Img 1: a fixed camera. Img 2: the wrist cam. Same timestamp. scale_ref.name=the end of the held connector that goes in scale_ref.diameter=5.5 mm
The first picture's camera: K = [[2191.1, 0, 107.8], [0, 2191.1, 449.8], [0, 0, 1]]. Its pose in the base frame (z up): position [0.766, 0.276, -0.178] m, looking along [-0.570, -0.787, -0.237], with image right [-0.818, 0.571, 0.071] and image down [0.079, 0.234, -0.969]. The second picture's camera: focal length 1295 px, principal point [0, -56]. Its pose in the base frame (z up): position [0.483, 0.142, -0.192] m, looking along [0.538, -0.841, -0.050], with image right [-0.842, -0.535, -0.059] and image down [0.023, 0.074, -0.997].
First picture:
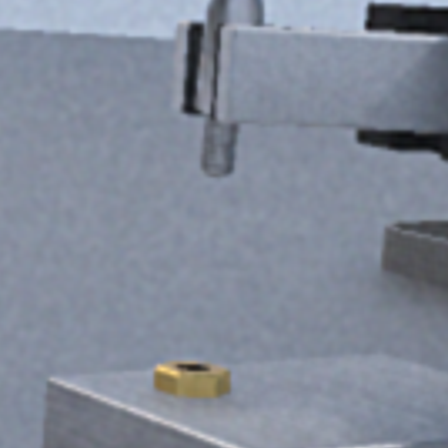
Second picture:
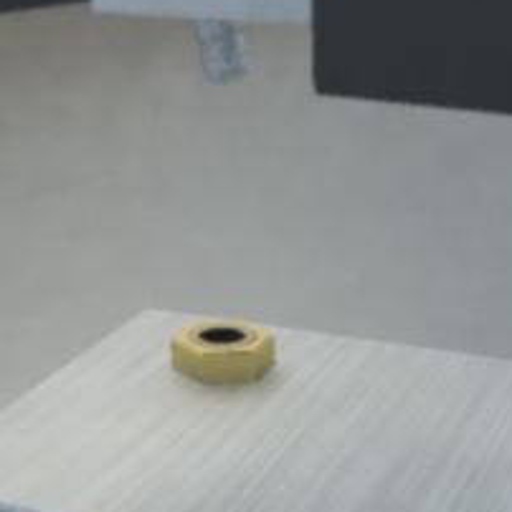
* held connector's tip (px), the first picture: [216, 174]
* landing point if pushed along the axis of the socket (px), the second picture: [241, 335]
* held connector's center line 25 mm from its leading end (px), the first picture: [234, 22]
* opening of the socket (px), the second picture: [222, 335]
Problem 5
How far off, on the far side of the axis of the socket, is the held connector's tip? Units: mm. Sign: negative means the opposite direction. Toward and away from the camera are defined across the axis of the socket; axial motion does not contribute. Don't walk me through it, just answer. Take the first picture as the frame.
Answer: 2.1
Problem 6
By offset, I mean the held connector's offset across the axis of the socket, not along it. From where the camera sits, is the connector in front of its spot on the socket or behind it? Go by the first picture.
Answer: behind
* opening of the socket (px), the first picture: [193, 367]
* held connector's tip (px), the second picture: [228, 79]
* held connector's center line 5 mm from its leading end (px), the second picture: [219, 40]
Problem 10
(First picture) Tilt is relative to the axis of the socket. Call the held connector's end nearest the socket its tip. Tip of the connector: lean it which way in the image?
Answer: Right
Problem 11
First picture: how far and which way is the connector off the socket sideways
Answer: 1.1 mm right
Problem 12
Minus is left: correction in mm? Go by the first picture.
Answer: -1.1 mm
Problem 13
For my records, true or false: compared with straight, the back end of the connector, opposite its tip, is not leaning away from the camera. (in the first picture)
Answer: True
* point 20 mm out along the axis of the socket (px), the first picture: [203, 247]
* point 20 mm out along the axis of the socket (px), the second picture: [213, 175]
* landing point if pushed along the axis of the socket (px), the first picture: [200, 365]
